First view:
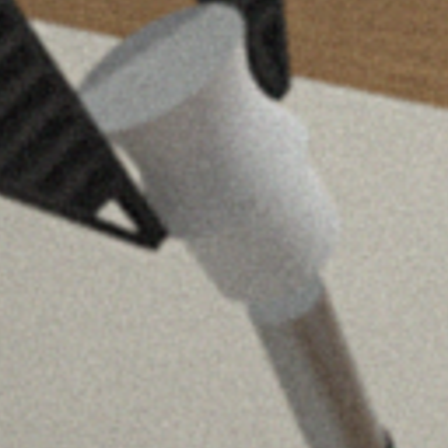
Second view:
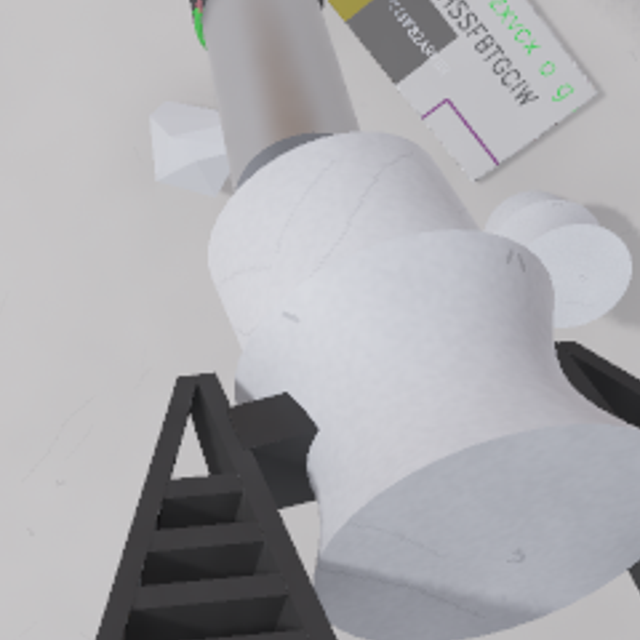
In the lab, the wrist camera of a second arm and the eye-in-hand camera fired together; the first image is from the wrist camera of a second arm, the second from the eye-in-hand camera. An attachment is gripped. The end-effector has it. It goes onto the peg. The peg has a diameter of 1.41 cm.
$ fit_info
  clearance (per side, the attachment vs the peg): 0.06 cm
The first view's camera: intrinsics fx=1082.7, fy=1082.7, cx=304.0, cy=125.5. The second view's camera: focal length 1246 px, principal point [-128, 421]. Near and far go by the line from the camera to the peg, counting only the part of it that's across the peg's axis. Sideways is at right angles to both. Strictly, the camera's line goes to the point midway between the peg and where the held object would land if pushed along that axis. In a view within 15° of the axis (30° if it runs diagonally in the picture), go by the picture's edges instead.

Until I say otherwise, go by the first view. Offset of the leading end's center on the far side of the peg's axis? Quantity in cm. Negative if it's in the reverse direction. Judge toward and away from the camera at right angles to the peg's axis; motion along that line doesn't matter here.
-0.2

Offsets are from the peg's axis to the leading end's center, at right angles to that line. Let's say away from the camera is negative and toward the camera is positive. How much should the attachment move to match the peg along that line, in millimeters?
-2 mm

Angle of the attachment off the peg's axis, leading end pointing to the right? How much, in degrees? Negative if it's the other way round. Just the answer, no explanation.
9

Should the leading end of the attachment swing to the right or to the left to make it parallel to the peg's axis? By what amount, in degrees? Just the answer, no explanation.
left, 9 degrees

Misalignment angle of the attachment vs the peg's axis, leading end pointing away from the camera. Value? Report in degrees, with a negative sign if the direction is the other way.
5

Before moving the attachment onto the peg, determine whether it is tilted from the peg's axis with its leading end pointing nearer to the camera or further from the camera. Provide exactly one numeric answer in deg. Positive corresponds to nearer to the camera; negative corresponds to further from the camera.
-5

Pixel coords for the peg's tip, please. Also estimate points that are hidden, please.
[284, 295]

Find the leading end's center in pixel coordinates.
[276, 249]

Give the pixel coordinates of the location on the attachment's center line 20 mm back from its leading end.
[219, 161]

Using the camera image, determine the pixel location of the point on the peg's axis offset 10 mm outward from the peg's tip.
[265, 248]

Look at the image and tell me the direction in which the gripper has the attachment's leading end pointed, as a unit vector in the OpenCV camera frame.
[0.43, 0.73, 0.53]

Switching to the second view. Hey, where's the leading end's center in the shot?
[323, 228]

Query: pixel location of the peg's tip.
[303, 188]

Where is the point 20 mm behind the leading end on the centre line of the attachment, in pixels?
[399, 370]

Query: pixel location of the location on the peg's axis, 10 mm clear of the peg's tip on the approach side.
[318, 248]

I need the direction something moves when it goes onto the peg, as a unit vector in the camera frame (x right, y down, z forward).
[0.08, -0.73, 0.68]

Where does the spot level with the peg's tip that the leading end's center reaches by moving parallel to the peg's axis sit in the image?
[307, 167]

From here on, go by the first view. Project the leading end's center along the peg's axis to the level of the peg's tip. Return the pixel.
[296, 297]
